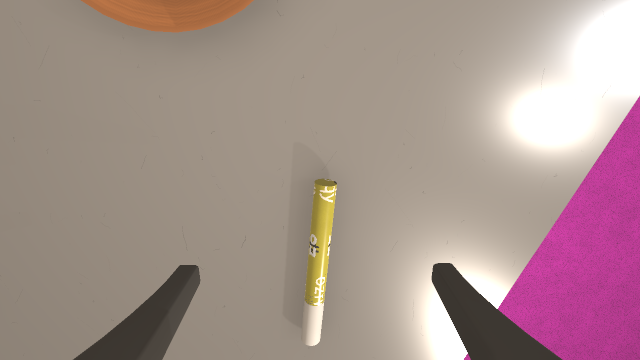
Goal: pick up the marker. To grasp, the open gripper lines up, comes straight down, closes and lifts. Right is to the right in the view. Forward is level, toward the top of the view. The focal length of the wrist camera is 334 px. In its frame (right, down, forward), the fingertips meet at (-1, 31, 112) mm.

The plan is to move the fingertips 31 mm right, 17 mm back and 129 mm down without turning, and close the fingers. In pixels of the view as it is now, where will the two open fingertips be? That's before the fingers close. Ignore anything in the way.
(305, 186) and (413, 185)

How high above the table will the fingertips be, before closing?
6 mm

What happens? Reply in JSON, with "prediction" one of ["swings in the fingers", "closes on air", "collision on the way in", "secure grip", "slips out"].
{"prediction": "slips out"}

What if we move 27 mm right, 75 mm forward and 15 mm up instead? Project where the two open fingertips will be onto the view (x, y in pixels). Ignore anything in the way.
(262, 19) and (614, 20)

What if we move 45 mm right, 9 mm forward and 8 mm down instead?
(332, 237) and (553, 236)
